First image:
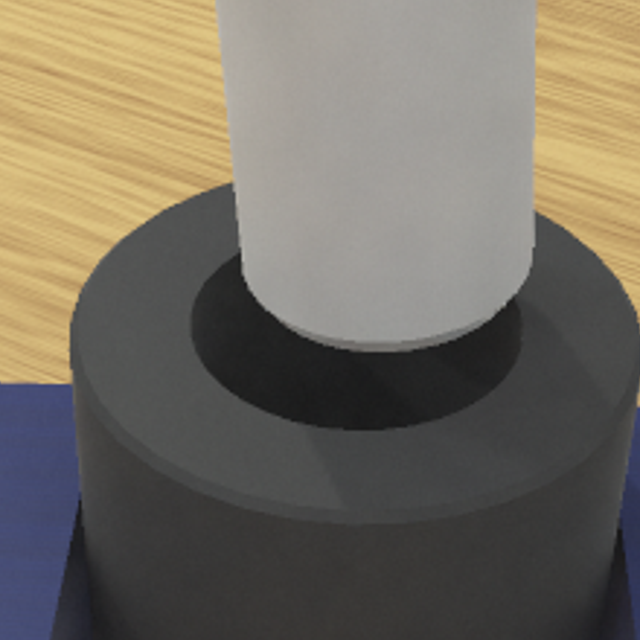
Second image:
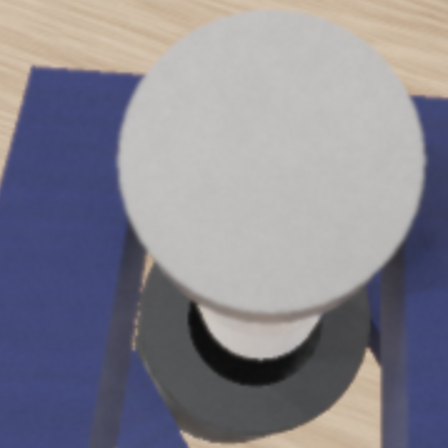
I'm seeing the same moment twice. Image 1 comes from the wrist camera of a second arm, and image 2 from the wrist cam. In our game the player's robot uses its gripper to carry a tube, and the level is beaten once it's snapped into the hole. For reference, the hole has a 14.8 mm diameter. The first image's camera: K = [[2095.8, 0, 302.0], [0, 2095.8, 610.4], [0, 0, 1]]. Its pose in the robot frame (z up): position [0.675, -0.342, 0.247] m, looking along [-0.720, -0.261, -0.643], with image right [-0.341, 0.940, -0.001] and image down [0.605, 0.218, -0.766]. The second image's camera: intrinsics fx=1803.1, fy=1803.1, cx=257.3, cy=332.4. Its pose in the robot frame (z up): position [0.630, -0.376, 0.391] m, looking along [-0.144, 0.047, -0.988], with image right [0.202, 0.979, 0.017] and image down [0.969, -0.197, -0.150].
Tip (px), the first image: (387, 272)
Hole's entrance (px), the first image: (356, 322)
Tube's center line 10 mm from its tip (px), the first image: (378, 70)
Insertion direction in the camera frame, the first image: [-0.01, 0.70, 0.71]
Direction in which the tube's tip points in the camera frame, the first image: [0.07, 0.71, 0.70]
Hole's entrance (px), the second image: (255, 318)
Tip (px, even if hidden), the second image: (260, 300)
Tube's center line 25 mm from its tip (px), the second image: (262, 282)
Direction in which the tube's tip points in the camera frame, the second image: [0.00, 0.05, 1.00]
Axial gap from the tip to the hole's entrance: 1.7 mm
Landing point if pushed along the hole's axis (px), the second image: (259, 301)
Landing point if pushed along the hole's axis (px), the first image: (386, 303)
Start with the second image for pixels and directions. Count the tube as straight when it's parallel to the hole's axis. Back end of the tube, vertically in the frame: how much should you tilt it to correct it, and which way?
2°, up
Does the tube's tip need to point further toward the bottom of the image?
Yes
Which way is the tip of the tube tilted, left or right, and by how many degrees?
Right, 4 degrees
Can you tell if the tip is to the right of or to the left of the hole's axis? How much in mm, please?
Right, 0.4 mm
